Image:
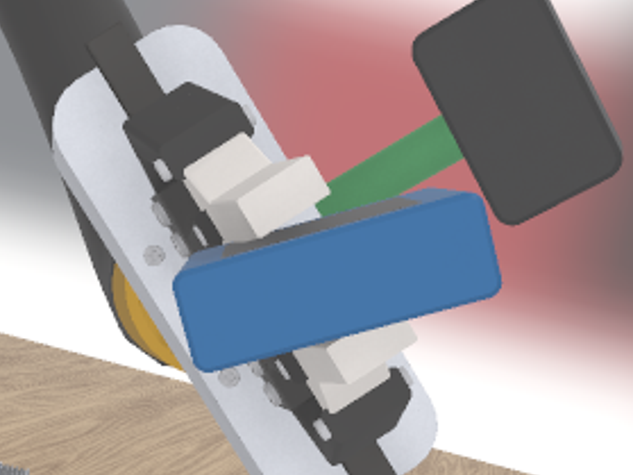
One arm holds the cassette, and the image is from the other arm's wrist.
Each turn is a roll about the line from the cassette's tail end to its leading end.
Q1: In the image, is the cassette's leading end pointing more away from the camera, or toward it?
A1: Toward
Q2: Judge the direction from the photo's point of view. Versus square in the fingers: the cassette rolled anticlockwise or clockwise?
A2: Clockwise
